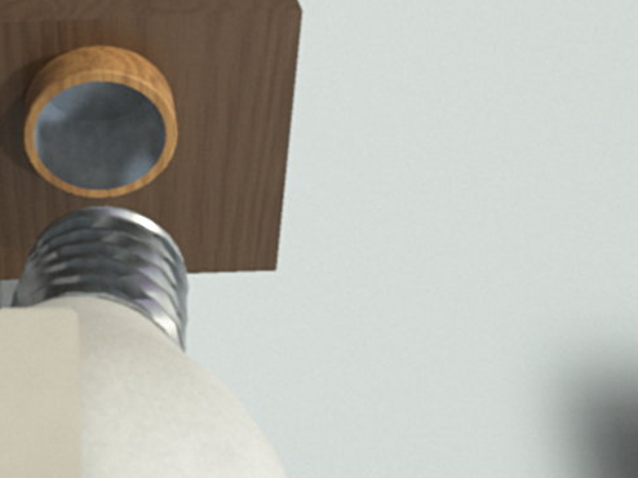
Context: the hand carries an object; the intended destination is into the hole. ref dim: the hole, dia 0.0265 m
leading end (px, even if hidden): (106, 274)
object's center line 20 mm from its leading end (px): (91, 352)
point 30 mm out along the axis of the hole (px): (104, 235)
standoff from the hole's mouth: 46.0 mm
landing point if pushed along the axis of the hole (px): (99, 114)
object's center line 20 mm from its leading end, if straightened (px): (111, 372)
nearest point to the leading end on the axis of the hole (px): (107, 300)

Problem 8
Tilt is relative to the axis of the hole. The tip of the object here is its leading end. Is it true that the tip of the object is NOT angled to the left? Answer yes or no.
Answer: yes

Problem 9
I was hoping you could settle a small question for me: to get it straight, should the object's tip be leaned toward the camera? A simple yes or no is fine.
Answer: Yes

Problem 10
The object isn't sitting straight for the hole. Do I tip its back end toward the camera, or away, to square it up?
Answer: Away

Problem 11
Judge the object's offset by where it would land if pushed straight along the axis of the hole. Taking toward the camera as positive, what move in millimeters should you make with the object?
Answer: -5.6 mm

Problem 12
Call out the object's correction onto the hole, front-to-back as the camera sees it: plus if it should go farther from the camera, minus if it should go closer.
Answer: +5.6 mm
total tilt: 13°
